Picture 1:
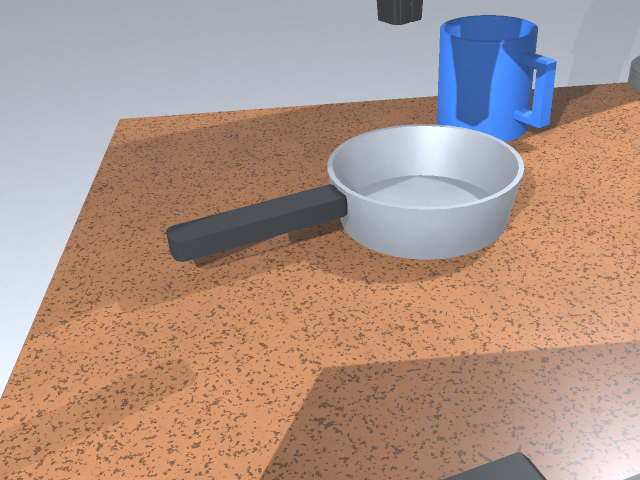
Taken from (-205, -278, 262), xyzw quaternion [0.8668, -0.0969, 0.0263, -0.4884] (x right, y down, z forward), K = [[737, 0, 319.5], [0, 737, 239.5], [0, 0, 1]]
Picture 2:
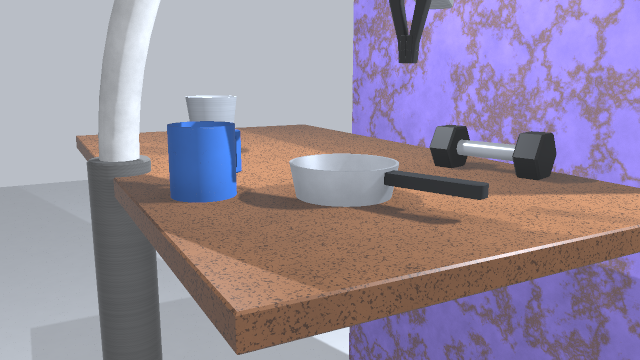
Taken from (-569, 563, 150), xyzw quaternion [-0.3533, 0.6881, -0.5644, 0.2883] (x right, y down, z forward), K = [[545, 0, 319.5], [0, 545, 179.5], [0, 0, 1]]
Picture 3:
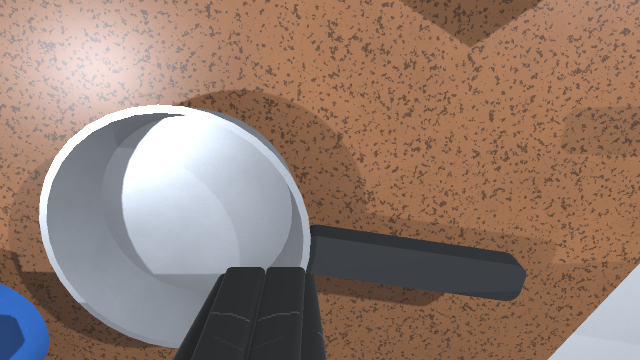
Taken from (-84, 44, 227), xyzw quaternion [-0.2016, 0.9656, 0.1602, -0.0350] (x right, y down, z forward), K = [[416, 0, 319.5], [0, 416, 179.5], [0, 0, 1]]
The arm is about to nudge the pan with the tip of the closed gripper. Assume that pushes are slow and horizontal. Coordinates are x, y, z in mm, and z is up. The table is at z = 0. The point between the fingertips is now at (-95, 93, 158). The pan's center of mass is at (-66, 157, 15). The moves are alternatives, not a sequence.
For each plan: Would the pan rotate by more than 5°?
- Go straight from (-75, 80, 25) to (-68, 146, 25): No.
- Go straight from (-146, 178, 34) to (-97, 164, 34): No.
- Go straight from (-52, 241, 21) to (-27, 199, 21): Yes.
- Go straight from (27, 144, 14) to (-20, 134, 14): Yes.
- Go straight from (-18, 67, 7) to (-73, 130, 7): Yes.
